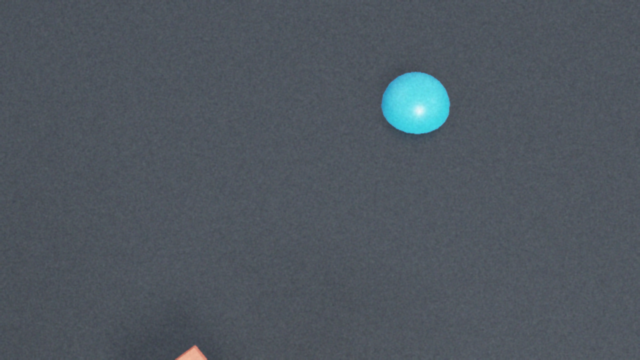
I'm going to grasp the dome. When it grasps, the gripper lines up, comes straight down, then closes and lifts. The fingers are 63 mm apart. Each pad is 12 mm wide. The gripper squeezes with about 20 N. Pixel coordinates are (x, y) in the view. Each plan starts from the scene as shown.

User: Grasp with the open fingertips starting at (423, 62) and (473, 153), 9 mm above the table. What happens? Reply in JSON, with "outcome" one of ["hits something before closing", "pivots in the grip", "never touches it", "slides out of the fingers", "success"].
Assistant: {"outcome": "slides out of the fingers"}

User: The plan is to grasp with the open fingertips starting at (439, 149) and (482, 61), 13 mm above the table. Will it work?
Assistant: No.
